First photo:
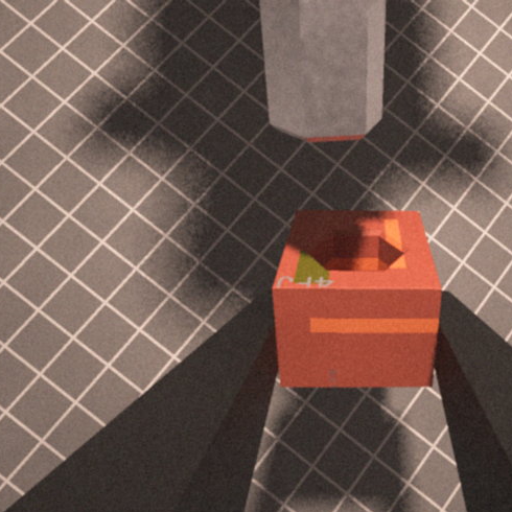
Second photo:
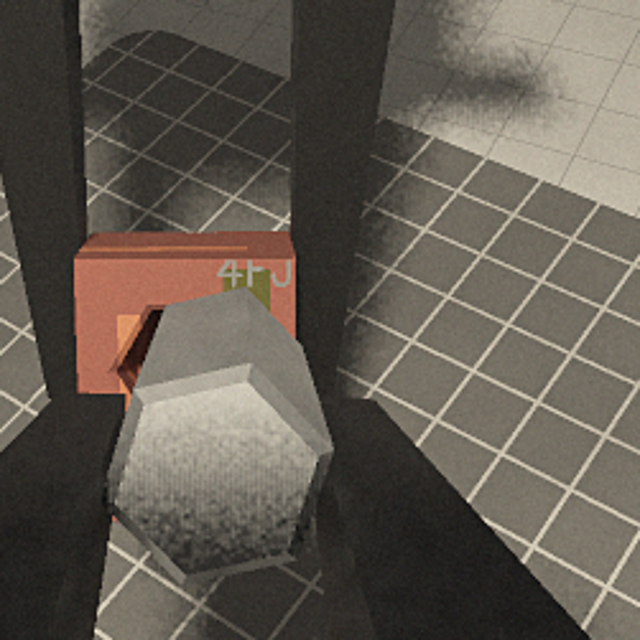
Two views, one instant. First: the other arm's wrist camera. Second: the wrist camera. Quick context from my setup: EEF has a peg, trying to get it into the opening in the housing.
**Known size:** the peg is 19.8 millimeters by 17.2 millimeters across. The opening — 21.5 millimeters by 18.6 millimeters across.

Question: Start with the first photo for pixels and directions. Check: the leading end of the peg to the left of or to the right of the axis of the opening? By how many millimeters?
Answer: Left, 5.4 mm
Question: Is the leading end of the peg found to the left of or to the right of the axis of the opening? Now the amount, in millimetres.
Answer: Left, 5.4 mm
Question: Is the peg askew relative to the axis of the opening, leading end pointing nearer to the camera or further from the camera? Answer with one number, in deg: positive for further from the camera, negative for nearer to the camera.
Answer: 5
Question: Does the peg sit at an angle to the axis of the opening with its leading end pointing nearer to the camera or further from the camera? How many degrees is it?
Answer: Further, 5 degrees
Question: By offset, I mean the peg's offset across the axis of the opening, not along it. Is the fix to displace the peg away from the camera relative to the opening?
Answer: Yes
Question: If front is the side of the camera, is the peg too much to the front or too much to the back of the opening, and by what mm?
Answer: Too much to the front, 9.2 mm.
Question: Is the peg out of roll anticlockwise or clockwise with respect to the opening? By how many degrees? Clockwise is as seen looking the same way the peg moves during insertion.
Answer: Anticlockwise, 13 degrees
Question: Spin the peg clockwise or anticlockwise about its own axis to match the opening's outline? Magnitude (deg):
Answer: Clockwise, 13 degrees
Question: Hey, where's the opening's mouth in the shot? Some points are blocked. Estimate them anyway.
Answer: [355, 248]
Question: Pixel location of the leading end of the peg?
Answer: [327, 127]
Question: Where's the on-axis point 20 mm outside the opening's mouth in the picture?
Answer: [356, 158]
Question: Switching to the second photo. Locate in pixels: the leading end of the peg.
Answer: [222, 362]
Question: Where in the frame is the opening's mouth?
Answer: [188, 372]
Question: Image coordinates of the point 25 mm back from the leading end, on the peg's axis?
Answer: [219, 408]
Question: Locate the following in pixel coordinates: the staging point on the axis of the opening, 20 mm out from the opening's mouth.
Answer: [183, 415]
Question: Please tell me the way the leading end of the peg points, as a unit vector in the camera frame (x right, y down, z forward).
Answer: [-0.01, -0.13, 0.99]
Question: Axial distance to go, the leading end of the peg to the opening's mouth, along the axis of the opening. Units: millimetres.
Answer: 28.1 mm
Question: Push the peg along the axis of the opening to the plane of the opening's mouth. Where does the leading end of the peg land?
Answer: [223, 310]
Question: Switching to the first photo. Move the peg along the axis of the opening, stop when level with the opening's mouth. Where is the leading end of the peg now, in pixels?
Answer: [330, 268]
